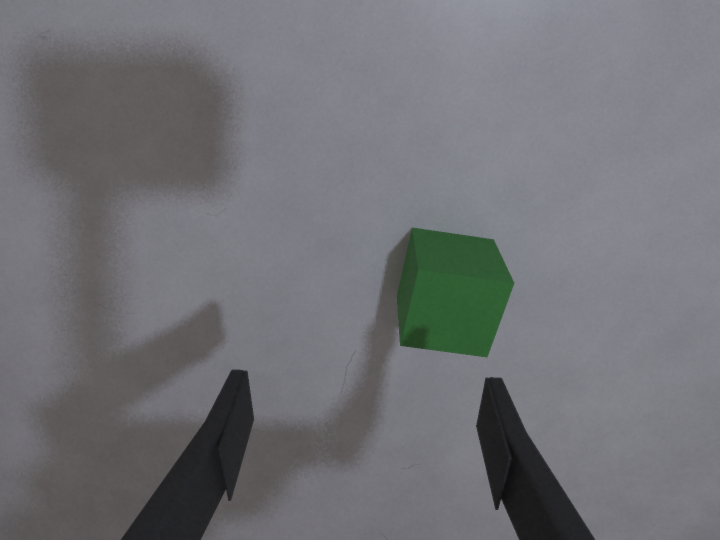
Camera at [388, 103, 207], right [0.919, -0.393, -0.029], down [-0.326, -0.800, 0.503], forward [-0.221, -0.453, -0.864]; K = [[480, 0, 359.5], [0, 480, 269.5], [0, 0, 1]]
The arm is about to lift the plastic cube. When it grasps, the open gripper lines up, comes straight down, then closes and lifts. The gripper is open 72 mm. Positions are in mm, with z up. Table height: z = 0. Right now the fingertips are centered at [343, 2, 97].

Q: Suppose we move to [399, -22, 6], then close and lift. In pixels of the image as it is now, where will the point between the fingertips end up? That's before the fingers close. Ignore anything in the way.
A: [495, 260]

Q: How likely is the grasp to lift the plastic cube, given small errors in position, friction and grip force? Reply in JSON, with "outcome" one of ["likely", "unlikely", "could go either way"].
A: {"outcome": "unlikely"}

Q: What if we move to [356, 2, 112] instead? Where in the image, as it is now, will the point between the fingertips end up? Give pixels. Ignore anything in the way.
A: [406, 425]

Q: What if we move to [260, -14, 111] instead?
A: [158, 524]
